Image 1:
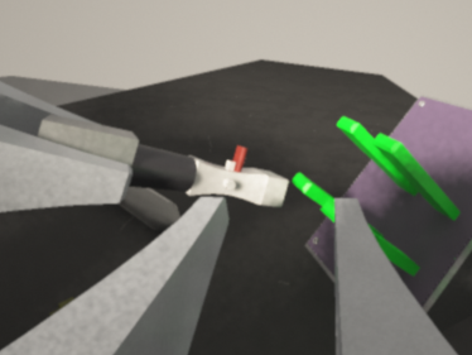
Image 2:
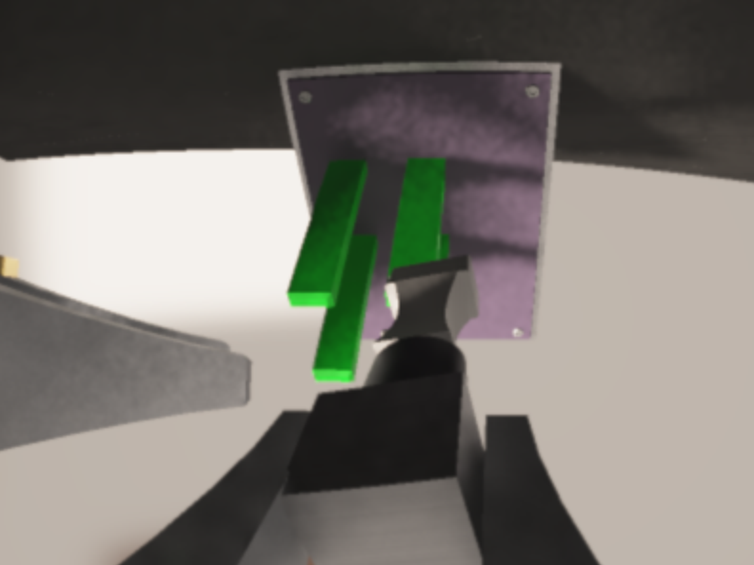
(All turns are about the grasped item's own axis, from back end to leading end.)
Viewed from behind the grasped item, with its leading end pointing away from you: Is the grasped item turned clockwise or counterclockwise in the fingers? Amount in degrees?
Counterclockwise, 11°

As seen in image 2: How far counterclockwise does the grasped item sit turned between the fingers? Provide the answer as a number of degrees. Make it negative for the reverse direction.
11

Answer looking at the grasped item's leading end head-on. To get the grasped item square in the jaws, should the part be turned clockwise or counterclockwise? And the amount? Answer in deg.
Counterclockwise, 11°

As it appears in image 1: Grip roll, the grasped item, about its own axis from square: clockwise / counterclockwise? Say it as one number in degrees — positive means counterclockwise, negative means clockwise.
11
